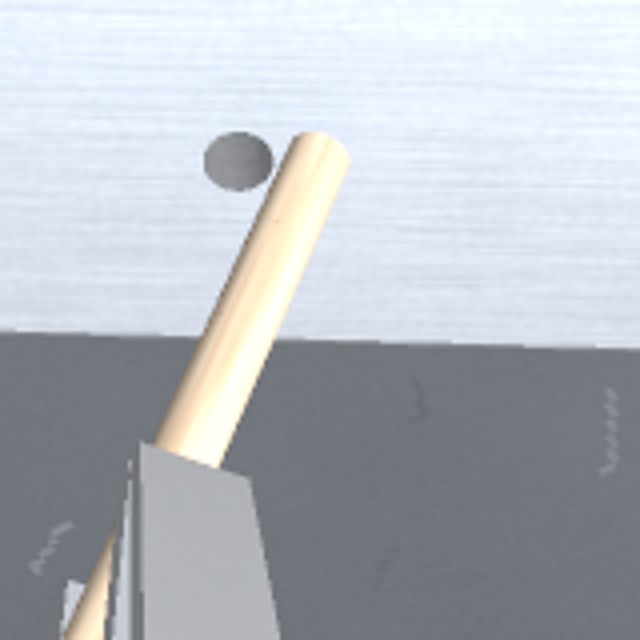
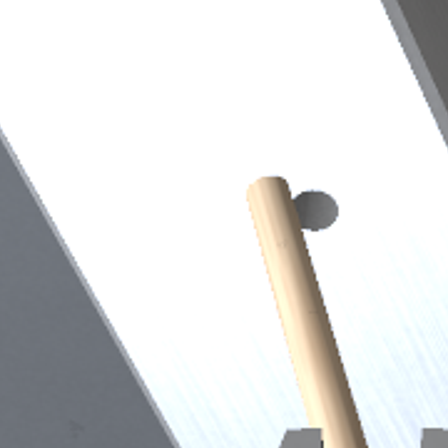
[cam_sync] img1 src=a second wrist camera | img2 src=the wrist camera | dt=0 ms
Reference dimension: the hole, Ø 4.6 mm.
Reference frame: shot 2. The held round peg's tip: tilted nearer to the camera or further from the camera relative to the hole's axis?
Nearer

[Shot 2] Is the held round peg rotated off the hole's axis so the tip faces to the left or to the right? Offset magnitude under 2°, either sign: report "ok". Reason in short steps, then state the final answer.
Tip at [267, 190]
20 mm back along its center line: [317, 363]
If it were straight, that would be at [247, 329]
The difference has a component of 73.4 px to the right
At about 12.08 px/mm, that's 73.4 / 12.08 = 6.1 mm
Its tail end leans asin(6.1 / 20) = 18° that way, so its tip points to the left
=> Left

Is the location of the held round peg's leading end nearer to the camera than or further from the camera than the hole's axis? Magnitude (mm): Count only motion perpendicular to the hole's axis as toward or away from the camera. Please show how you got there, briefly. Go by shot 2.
Shot 2: tip at [267, 190], hole at [314, 210]
Shot 1: tip at [319, 156], hole at [238, 161]
Let g be the gap along the axis, d the offset away from shot 2's camera, and s the offset to the right in shot 2
s ≈ -4.5 mm
In shot 2 it looks -1.4 mm out along the axis: 0.57 g + 0.82 d + 0.02 s = -1.4
In shot 1 it looks -0.4 mm out along the axis: 0.56 g - 0.42 d + 0.72 s = -0.4
Solving: g = 2.5 mm, d = -3.4 mm
=> Nearer, 3.4 mm
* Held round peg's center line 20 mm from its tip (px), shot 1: [216, 384]
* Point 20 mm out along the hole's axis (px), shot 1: [236, 355]
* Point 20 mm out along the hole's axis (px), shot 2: [300, 348]
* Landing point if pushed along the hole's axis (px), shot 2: [269, 175]
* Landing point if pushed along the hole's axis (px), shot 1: [318, 133]

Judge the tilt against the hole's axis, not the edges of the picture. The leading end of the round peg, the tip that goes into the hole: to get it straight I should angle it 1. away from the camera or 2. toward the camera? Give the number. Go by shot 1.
1

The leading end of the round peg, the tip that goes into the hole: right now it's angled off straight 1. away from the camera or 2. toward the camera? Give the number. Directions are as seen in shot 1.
2
